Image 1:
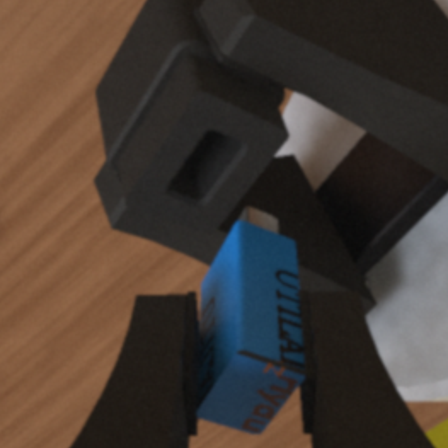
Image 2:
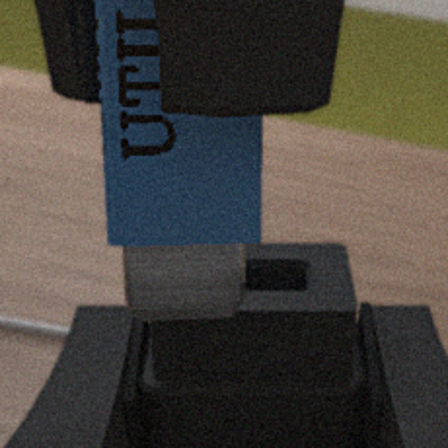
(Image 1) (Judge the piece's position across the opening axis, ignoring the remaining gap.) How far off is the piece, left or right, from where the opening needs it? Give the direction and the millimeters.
2.8 mm right

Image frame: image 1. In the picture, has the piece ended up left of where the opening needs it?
No

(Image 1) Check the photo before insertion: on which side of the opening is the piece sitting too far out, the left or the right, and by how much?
The right, 2.8 mm

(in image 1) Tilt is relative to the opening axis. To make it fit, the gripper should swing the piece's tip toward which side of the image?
Left

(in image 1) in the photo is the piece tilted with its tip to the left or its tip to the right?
right

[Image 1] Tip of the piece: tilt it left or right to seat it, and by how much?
Left by 9°

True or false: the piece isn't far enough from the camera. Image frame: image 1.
False

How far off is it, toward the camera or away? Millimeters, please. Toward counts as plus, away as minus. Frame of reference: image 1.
-11.4 mm

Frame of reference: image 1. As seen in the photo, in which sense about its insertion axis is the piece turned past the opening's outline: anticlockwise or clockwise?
anticlockwise

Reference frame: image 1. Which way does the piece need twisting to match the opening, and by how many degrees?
Clockwise, 8°

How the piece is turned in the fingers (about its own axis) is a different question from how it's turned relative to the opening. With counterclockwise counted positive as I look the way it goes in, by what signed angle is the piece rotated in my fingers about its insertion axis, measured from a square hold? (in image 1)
-26°

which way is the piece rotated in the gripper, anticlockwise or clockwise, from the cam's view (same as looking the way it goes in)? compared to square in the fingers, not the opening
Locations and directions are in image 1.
clockwise

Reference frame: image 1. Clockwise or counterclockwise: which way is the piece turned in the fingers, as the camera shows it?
clockwise

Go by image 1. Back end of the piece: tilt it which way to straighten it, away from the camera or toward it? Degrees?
Away from the camera, 10°

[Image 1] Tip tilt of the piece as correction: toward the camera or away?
As correction, the tip should be tilted 10° toward the camera.
